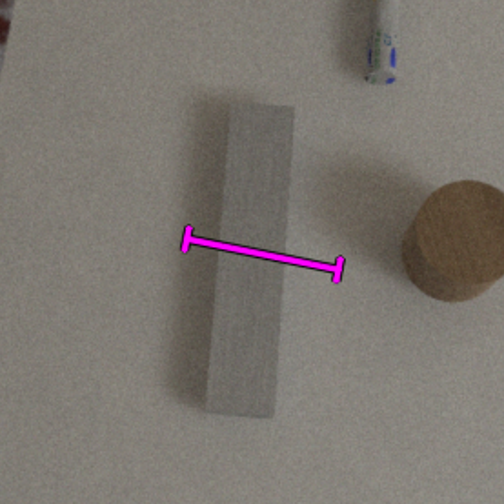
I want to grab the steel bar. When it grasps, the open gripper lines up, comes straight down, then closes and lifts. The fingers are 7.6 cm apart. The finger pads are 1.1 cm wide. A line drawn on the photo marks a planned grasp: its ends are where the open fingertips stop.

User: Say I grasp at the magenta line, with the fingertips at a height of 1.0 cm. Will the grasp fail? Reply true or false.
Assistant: false
